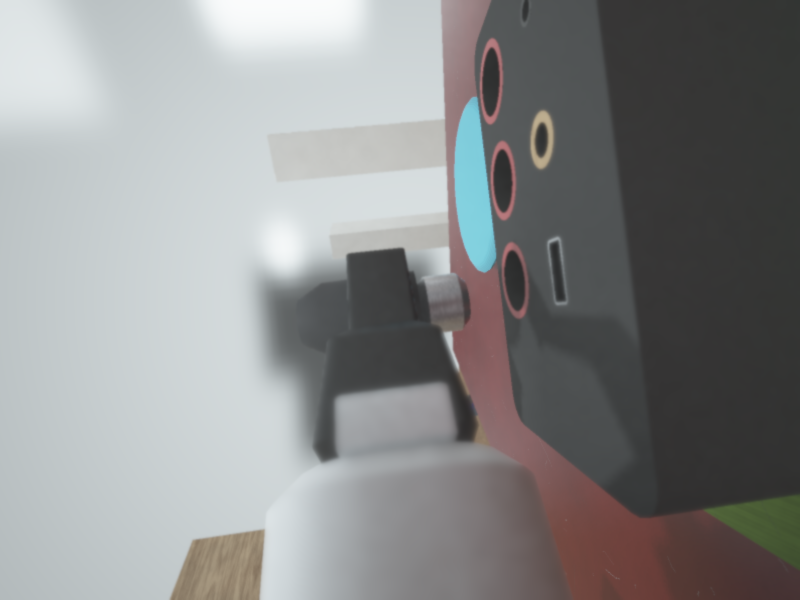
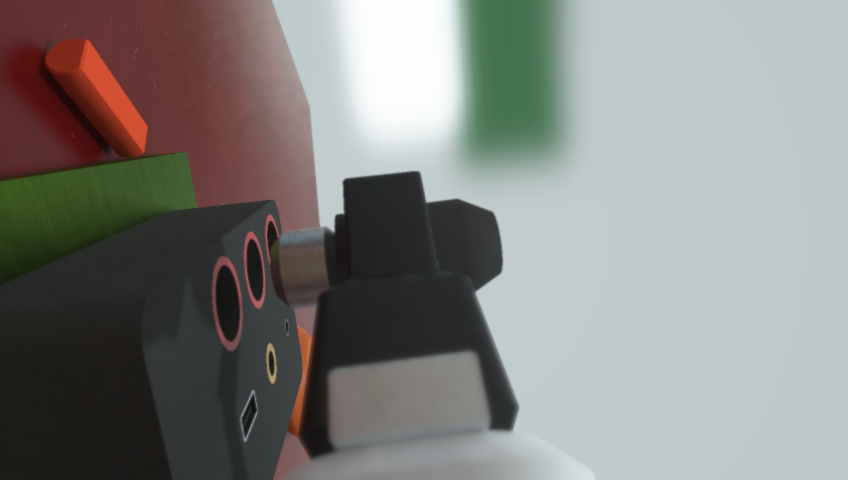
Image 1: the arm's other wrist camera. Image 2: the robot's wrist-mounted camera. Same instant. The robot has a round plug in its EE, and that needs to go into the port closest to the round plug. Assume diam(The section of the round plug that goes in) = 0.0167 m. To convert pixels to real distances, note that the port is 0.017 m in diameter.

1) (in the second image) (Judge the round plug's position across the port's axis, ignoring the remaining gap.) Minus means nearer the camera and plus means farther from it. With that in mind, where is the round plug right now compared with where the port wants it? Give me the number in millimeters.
-5.5 mm

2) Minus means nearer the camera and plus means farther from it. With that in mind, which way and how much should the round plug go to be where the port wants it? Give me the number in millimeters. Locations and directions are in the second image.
+5.5 mm

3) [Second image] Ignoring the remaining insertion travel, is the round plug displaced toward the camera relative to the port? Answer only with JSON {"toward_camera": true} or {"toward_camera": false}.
{"toward_camera": true}

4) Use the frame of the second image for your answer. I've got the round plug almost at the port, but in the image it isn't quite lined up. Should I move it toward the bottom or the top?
bottom

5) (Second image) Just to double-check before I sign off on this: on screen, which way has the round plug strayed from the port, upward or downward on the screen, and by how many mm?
Upward, 5.4 mm
